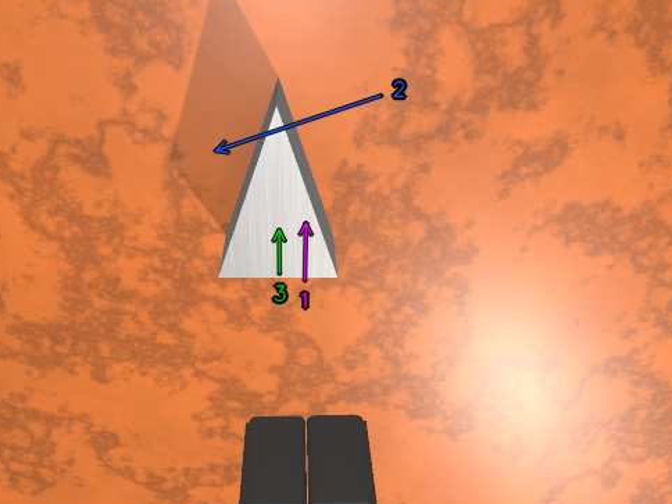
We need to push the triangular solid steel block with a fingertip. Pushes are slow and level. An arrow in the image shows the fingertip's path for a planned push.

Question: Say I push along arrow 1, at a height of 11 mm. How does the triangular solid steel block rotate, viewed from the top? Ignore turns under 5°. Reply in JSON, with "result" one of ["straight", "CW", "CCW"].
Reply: {"result": "CCW"}
